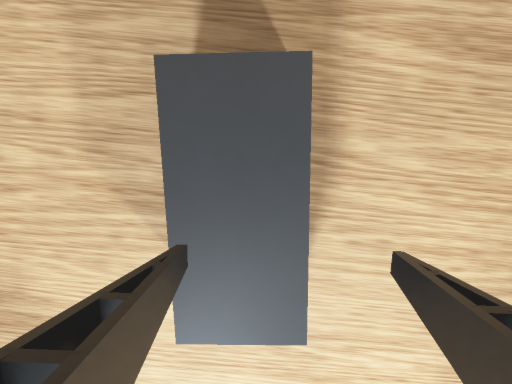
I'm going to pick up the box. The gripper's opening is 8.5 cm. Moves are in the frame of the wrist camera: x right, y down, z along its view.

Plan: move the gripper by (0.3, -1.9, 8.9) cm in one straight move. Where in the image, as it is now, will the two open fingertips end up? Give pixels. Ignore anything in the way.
(219, 203) and (341, 206)

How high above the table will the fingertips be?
8.7 cm

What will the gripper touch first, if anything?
The box

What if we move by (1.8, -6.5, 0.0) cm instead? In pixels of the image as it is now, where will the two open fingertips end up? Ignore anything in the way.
(230, 102) and (435, 106)

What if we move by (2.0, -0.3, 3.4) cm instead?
(238, 237) and (401, 242)
